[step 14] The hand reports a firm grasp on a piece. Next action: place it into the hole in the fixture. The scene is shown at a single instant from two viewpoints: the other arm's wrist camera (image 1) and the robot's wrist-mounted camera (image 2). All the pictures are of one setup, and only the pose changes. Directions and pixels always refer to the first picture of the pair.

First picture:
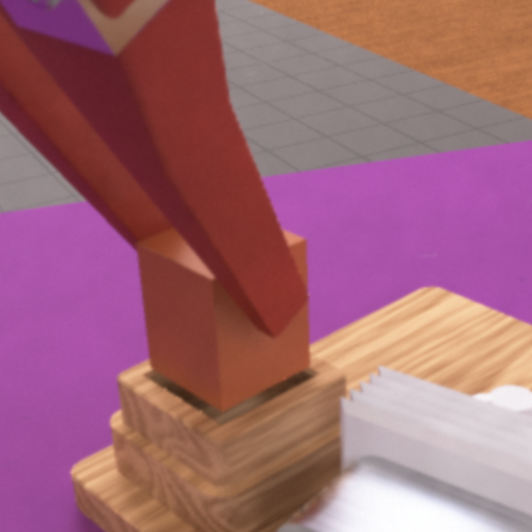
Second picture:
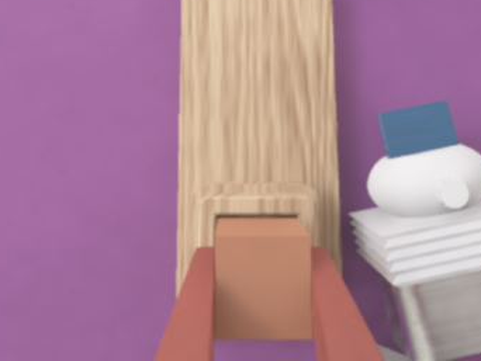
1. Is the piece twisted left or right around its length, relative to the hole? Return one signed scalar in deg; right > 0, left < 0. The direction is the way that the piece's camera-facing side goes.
0

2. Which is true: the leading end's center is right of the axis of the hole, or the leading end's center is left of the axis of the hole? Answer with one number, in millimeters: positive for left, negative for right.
0.0

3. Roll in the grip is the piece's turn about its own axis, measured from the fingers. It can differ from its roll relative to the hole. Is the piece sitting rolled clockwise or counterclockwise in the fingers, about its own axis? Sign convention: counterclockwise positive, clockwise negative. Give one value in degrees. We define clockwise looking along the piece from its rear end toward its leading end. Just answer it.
0
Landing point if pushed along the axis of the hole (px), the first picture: [230, 374]
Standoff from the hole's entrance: 1.2 mm

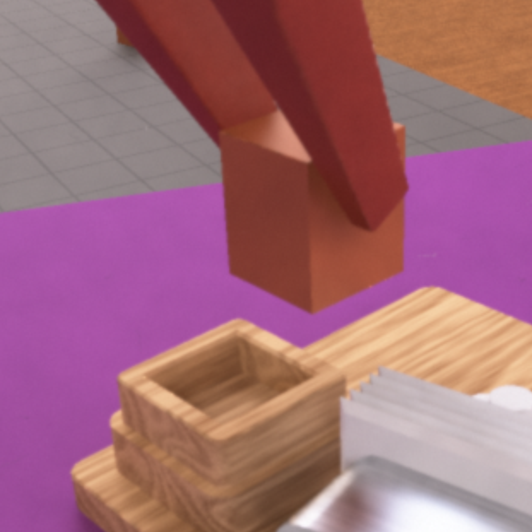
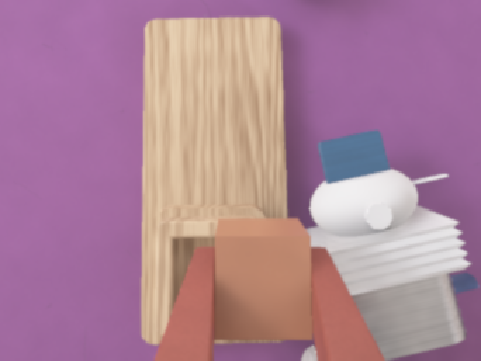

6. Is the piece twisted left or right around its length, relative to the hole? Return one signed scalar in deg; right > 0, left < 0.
-1

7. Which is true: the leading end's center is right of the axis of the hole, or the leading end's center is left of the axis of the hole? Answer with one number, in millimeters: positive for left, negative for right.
-13.5

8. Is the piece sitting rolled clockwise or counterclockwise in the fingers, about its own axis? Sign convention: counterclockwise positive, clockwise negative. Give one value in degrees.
0
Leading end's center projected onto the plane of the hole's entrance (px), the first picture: [318, 383]
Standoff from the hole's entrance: 18.8 mm
